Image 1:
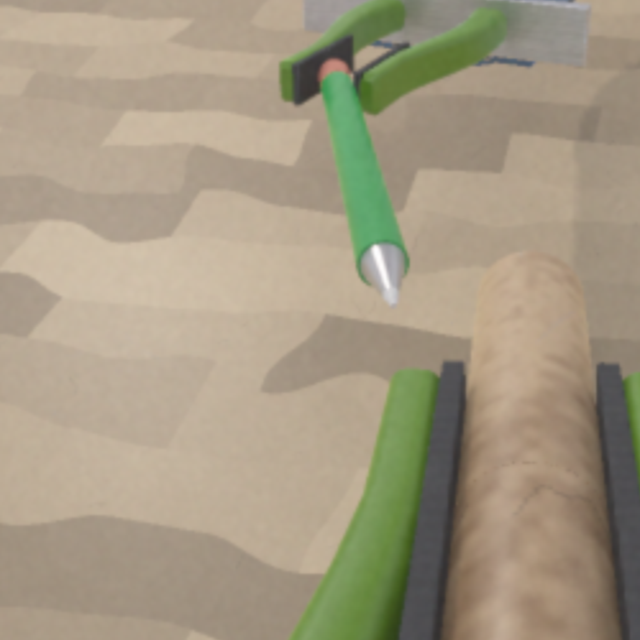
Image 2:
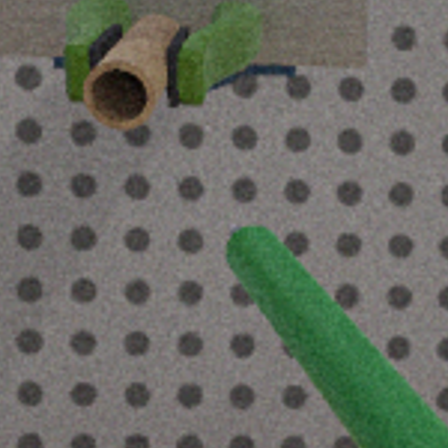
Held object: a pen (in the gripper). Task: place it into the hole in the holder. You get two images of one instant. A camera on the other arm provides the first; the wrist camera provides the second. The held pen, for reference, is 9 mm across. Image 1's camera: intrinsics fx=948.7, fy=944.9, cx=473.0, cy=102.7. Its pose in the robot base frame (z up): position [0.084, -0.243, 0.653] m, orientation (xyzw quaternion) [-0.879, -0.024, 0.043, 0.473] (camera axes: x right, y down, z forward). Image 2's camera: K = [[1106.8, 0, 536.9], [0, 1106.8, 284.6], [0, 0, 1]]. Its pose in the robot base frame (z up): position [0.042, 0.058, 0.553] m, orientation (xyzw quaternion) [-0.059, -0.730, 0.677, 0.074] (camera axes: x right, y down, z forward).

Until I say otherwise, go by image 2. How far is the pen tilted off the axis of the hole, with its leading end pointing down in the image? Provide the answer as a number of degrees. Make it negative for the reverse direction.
-0.7
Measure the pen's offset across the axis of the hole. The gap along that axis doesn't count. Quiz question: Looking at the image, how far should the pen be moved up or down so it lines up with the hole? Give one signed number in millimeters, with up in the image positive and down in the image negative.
+18.2 mm
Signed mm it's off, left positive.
-19.8 mm
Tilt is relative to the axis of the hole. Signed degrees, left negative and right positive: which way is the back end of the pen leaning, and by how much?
+15.1°
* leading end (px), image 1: (393, 305)
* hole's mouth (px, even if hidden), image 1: (530, 299)
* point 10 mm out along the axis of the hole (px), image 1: (530, 261)
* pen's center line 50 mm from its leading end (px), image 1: (362, 184)
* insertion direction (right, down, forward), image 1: [-0.06, 0.30, -0.95]
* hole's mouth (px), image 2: (119, 95)
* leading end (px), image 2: (233, 227)
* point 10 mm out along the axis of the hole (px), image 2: (111, 106)
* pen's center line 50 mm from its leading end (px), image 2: (318, 332)
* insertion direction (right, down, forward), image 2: [-0.21, -0.35, 0.91]
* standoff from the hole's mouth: 27.6 mm
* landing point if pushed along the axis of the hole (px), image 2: (239, 184)
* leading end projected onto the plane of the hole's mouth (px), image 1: (364, 414)
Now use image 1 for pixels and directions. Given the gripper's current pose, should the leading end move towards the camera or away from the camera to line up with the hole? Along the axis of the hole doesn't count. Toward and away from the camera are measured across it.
towards
